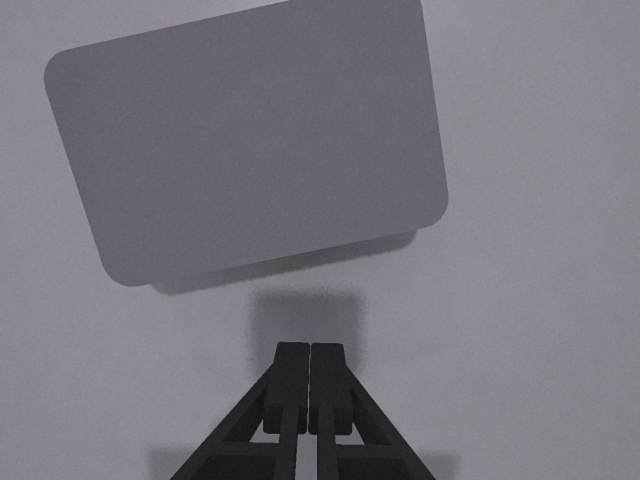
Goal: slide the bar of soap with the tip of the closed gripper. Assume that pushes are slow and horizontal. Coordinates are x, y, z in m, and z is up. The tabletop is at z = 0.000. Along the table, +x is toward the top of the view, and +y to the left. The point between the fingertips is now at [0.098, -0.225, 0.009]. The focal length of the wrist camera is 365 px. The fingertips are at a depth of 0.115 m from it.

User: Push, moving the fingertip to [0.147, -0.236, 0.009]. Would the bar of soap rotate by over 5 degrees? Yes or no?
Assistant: Yes
